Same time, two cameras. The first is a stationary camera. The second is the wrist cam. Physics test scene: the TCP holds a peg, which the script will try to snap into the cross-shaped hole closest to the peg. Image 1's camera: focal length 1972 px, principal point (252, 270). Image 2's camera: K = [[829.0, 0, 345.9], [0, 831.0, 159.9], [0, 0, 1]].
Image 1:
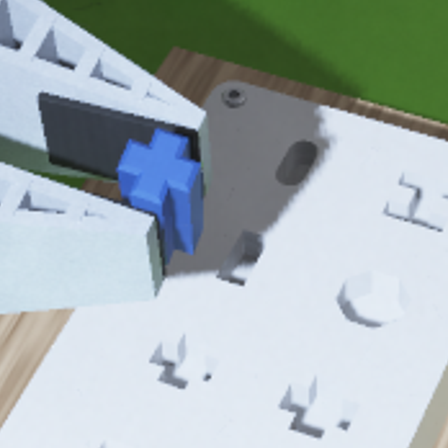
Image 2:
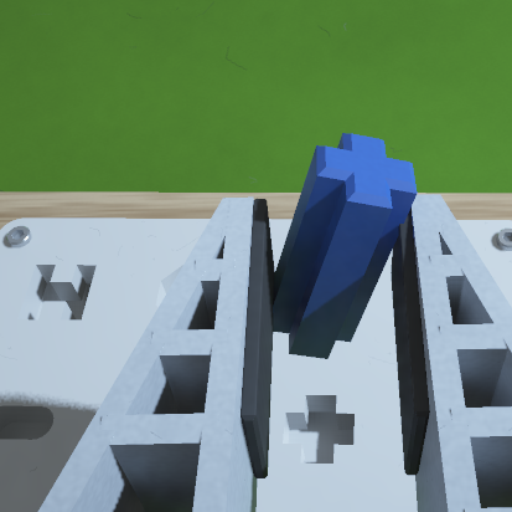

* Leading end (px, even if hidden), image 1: (165, 231)
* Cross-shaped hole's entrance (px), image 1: (184, 360)
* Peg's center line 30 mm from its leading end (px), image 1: (159, 166)
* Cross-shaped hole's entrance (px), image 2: (319, 428)
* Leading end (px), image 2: (306, 324)
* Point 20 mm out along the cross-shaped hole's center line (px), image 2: (310, 378)
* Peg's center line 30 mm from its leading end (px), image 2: (365, 171)
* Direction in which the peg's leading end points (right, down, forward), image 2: [-0.27, 0.74, 0.62]
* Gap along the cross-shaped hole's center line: 38.8 mm
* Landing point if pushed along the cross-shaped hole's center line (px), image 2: (324, 432)
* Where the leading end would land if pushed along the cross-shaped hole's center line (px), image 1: (178, 363)
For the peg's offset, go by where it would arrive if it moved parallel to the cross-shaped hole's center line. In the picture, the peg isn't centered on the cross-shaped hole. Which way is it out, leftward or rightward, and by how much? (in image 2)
Rightward, 0.9 mm
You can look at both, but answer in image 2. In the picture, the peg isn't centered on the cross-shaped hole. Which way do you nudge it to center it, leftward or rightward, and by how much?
Leftward, 0.9 mm
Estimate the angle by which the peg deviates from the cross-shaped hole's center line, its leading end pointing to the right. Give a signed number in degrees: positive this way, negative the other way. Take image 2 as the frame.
-20
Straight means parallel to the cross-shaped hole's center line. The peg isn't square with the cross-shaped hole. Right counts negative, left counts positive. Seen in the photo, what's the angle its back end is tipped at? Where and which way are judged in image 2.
-20°
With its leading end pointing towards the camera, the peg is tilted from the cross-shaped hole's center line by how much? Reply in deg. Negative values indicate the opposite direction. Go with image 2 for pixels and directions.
+6
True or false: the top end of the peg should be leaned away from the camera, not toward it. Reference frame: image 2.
False
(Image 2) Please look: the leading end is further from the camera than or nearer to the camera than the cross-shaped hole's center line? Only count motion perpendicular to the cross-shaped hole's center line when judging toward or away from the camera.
Nearer
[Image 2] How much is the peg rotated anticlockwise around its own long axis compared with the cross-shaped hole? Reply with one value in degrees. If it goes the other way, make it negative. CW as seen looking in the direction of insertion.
+4
